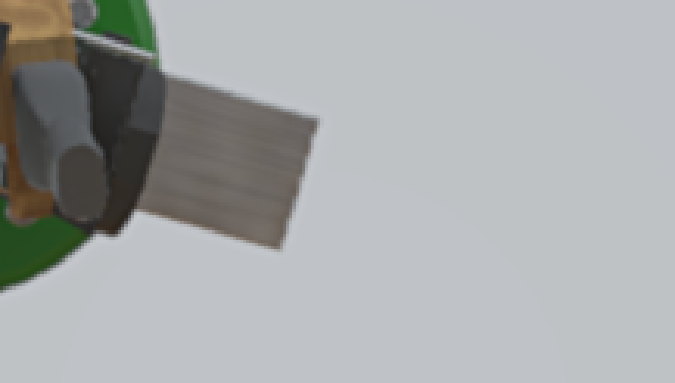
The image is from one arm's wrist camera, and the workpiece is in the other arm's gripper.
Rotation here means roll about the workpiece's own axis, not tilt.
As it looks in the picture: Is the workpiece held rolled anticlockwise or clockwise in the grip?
anticlockwise

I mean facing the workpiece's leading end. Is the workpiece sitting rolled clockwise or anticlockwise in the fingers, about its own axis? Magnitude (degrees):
23° anticlockwise
